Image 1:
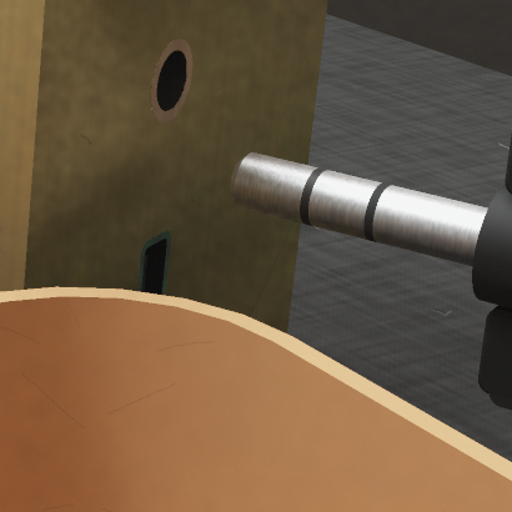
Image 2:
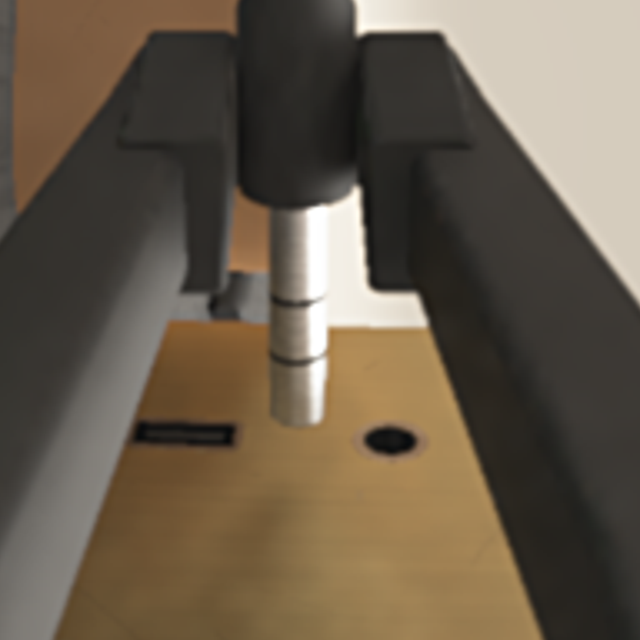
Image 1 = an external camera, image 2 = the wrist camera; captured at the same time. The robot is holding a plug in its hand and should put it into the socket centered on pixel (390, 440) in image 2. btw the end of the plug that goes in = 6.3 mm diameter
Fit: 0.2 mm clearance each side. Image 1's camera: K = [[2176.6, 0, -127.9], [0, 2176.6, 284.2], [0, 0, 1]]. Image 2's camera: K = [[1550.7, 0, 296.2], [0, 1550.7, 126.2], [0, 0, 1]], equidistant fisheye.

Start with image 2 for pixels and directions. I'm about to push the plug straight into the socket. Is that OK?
Not yet. Move the plug 11.3 mm right and 5.5 mm to the far side. Then push it straight in.
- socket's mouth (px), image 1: (171, 80)
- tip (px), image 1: (239, 178)
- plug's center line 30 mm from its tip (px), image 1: (496, 241)
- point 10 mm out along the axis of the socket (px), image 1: (253, 99)
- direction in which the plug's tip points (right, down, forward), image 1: [-0.81, -0.25, 0.53]
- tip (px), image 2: (296, 418)
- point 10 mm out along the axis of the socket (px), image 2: (393, 371)
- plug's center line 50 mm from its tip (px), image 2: (296, 9)
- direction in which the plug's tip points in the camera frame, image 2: [0.00, 0.92, 0.38]
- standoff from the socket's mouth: 6.7 mm
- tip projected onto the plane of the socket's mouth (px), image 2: (296, 464)
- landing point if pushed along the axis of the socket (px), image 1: (186, 165)
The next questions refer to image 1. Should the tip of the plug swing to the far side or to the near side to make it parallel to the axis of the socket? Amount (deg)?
0°
